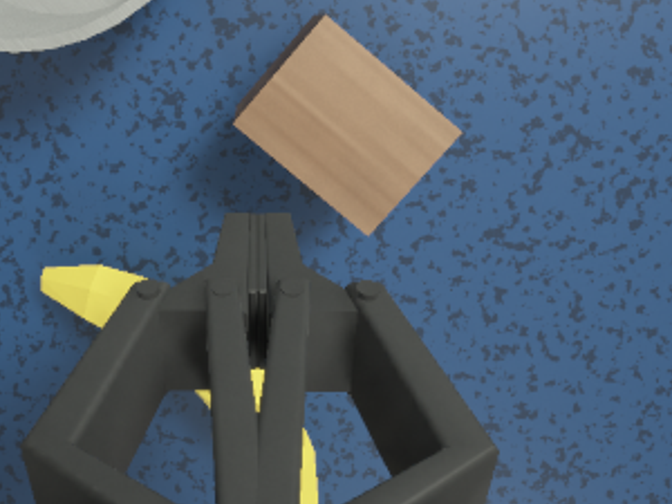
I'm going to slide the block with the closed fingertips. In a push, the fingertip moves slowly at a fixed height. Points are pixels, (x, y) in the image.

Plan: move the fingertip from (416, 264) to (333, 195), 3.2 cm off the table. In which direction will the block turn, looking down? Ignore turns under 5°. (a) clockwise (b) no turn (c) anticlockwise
a
